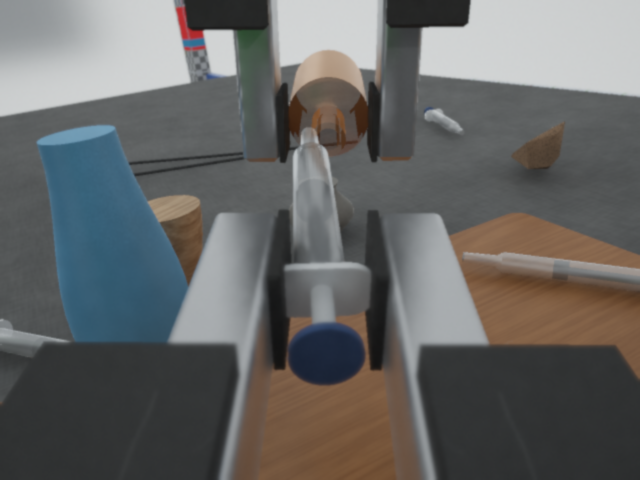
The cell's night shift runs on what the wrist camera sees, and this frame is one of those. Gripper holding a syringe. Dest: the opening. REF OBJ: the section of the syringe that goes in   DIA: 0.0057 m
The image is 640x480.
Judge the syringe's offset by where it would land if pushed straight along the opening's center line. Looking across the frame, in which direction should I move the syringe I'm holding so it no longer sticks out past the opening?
To the right.

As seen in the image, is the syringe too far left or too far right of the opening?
Too far left

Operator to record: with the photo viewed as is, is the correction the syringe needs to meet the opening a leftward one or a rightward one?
Rightward

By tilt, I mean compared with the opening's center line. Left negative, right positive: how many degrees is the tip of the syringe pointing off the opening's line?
-3.6°

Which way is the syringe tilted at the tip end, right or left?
Left

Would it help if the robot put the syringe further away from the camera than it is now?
Yes

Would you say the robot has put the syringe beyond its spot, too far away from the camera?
No

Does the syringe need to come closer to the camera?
No.
